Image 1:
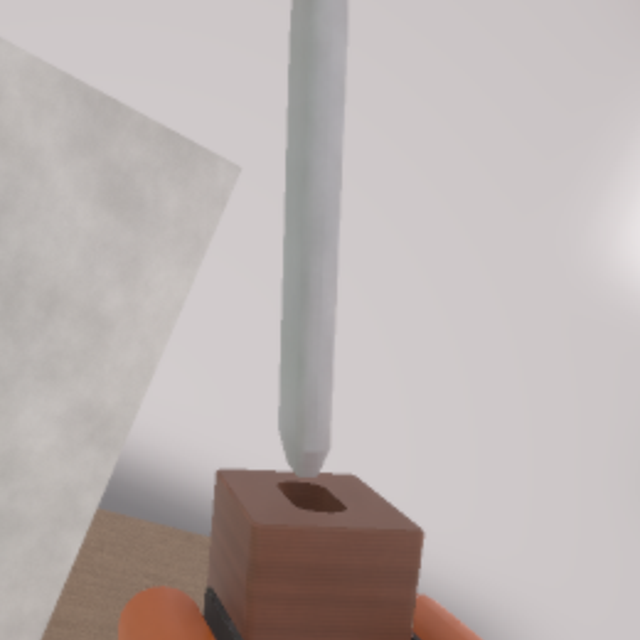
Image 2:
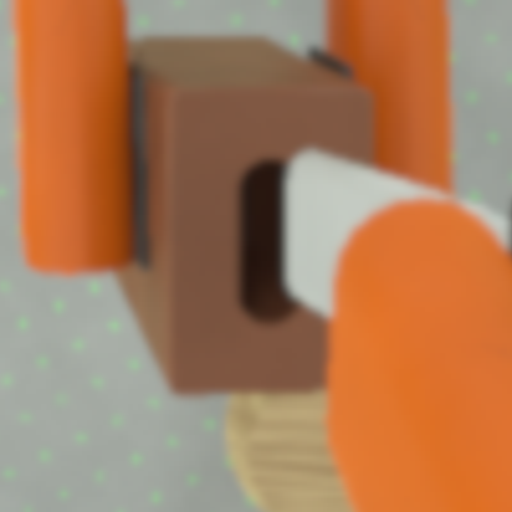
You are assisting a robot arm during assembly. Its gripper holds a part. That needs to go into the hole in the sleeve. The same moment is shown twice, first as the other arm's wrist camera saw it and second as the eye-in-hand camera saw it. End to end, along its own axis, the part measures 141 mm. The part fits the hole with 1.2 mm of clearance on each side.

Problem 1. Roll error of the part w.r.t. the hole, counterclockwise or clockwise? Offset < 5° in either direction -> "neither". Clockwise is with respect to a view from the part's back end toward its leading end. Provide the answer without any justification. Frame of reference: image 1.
neither
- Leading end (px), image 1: (302,468)

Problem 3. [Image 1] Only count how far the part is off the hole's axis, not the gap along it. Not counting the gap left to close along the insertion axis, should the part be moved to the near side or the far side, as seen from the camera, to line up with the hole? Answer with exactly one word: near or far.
far

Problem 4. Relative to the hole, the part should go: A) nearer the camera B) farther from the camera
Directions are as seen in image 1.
B
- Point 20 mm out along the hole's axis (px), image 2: (308,281)
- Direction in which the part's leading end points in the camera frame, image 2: [-0.19, 0.03, 0.98]
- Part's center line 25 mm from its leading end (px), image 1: (309,268)
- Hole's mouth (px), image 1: (310,496)
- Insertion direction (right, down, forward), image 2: [-0.12, -0.02, 0.99]
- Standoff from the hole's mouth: 4.2 mm

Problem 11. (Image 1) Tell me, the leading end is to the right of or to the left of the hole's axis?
Left

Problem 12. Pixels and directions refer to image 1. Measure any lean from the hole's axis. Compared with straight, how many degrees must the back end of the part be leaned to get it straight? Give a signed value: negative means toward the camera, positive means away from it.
+4°

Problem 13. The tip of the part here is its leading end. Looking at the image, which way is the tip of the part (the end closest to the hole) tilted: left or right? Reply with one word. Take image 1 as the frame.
right

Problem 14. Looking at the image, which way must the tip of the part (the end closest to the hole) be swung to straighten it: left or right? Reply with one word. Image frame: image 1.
left
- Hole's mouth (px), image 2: (271,241)
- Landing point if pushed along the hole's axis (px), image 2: (292,214)
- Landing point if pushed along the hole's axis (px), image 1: (299,500)
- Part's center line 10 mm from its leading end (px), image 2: (327,233)
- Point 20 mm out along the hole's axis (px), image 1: (325,342)
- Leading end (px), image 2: (299,221)

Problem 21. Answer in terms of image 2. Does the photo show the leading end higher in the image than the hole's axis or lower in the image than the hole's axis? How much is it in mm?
2.7 mm higher

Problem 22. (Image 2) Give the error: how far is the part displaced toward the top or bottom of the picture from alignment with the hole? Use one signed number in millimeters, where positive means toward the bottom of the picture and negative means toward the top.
-2.7 mm

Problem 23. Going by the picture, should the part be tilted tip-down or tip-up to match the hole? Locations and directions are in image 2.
tip-up

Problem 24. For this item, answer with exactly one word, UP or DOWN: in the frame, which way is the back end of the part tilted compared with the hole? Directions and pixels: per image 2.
UP
